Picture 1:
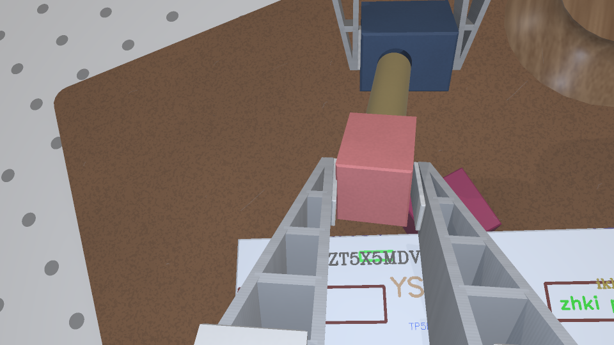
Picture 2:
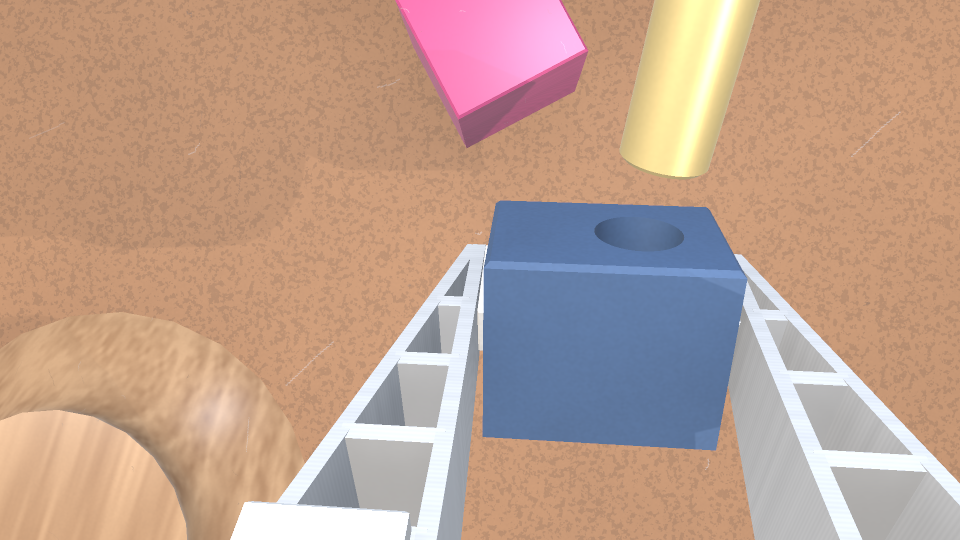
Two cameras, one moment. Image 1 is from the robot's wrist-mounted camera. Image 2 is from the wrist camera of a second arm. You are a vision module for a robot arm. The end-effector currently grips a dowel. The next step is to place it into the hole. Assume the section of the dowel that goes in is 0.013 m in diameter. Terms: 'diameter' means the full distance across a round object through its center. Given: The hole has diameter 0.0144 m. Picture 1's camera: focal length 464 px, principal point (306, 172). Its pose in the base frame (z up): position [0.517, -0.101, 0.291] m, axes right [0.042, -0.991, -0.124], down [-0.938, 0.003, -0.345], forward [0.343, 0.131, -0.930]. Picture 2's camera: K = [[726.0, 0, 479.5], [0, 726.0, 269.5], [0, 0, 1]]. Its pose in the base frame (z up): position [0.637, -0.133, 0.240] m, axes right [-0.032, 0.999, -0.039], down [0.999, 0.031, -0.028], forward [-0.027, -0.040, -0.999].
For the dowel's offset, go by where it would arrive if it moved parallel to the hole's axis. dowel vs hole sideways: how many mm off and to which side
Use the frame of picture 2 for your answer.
2.4 mm, right
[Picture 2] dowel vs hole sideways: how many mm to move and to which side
2.4 mm, left
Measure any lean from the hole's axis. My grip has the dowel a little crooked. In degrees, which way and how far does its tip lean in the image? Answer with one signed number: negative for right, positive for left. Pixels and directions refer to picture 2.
8°
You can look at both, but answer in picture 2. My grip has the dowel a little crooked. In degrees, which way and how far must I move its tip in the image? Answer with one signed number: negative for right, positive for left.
-8°
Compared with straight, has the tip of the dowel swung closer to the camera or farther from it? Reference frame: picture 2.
farther
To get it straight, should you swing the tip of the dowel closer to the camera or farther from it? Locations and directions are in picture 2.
closer
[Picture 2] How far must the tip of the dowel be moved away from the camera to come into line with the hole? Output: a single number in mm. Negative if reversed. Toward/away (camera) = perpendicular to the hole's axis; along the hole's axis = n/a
5.8
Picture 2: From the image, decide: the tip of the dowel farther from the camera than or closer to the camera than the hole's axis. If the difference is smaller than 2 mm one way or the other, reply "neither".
Closer
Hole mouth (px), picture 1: (394, 64)
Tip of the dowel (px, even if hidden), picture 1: (393, 67)
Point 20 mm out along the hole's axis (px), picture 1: (397, 89)
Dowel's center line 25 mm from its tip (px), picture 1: (388, 99)
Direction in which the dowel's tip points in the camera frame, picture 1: [0.22, -0.61, 0.76]
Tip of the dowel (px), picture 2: (662, 162)
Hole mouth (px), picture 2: (638, 233)
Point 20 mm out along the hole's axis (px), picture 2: (651, 110)
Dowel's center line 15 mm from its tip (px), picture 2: (690, 60)
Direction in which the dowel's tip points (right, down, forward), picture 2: [-0.12, 0.85, 0.51]
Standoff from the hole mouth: 13.8 mm
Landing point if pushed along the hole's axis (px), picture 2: (652, 249)
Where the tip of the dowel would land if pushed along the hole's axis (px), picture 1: (392, 50)
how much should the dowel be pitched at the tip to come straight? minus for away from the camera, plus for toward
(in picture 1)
+5°
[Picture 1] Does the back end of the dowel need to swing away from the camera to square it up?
Yes
